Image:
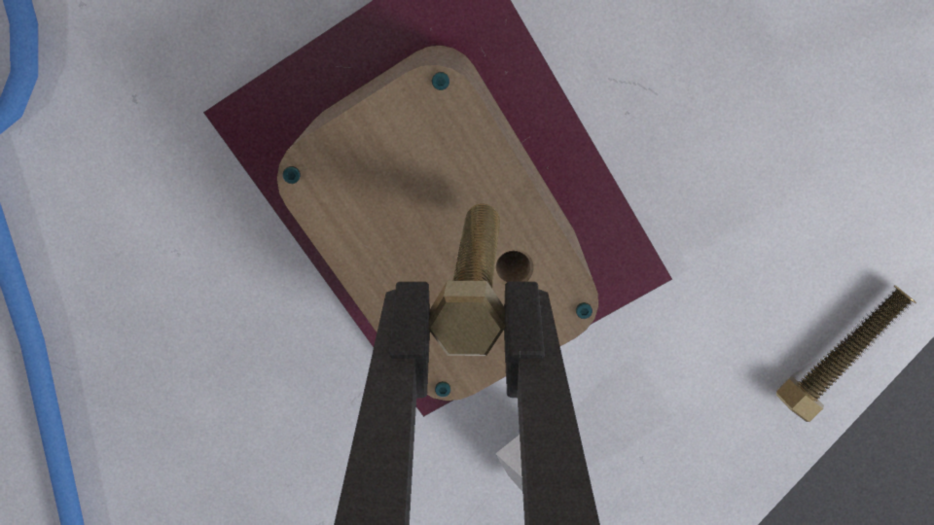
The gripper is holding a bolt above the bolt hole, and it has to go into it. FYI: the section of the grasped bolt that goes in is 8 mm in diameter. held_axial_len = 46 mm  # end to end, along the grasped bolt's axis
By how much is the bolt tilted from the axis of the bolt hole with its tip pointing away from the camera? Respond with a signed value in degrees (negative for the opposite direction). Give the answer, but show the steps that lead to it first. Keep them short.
If it were straight, the bolt would be seen about 17° from end-on
It's seen about 25° from end-on
Its back end leans 25 - 17 = 8° away from the camera, so its tip points toward the camera
Final answer: -8
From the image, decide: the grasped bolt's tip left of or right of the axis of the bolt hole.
Left
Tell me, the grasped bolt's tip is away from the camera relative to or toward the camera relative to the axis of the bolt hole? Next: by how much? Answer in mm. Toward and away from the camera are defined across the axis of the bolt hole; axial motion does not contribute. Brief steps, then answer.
Tip at (482, 219), bolt hole at (513, 267)
Gap along the axis ≈ 7.7 mm
Pushed straight in, it lands at (482, 209)
Its miss has a component of 61.6 px toward the camera
Scale that way ≈ 4.05 px/mm
Offset = 61.6 / 4.05 = 15.2 mm
Final answer: Toward, 15.2 mm
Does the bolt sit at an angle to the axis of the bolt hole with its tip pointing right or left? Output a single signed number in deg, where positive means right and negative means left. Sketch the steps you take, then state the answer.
Tip at (482, 219)
30 mm back along its center line: (472, 284)
If it were straight, that would be at (485, 264)
The difference has a component of 15.4 px left
At about 5.2 px/mm, that's 15.4 / 5.2 = 3.0 mm
Its back end leans asin(3.0 / 30) = 6° that way, so its tip points right
Final answer: +6
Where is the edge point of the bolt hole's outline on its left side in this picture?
(495, 269)
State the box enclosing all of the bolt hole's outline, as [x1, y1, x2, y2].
[496, 251, 530, 284]
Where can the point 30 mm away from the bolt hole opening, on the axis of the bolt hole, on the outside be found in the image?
(520, 318)
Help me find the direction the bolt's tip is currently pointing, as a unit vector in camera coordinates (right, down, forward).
[0.08, -0.47, 0.88]
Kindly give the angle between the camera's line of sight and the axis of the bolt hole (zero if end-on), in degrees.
20 degrees
